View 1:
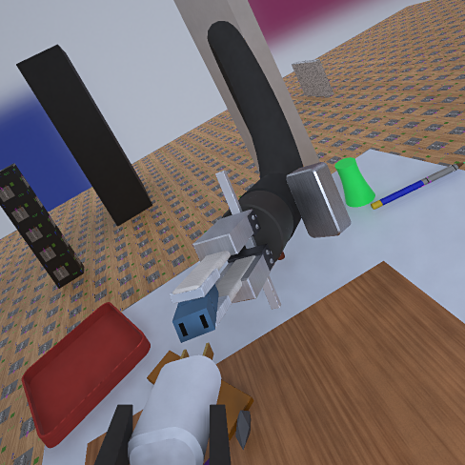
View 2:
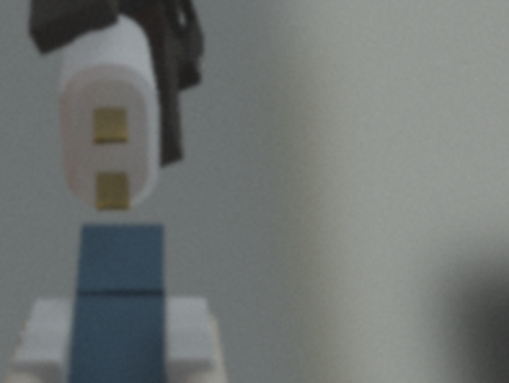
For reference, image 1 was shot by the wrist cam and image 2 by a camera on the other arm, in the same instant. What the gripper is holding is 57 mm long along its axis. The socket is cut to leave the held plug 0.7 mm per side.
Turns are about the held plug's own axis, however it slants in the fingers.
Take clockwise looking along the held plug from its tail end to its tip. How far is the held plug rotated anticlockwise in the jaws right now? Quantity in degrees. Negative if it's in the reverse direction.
24
